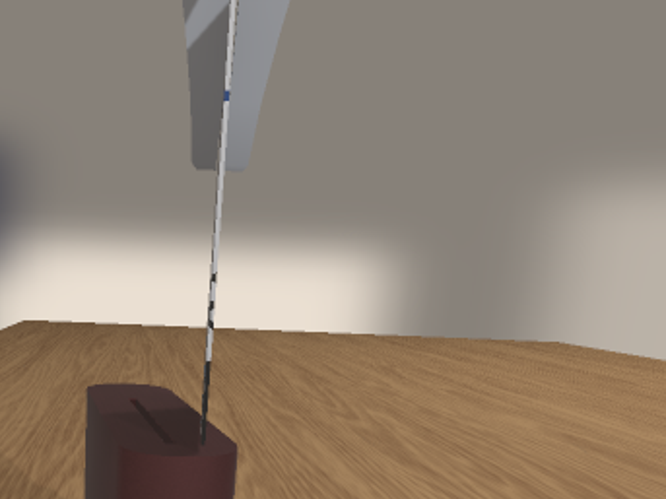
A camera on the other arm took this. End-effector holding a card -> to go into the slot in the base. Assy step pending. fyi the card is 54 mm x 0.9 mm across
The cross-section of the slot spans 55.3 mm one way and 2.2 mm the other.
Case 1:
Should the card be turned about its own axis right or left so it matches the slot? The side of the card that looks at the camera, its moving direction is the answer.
right
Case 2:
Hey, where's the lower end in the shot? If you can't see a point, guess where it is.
(203, 420)
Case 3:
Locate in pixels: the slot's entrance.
(149, 417)
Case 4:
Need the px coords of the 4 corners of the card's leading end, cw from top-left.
(201, 402), (205, 402), (204, 444), (200, 444)
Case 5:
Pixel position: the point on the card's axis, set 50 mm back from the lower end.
(217, 204)
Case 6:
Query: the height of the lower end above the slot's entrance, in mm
1.4 mm
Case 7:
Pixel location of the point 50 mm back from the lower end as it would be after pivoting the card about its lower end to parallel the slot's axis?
(218, 204)
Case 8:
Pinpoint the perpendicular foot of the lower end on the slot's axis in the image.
(149, 412)
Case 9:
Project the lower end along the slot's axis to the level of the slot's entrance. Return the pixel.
(202, 426)
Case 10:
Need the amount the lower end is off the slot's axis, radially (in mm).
15.1 mm
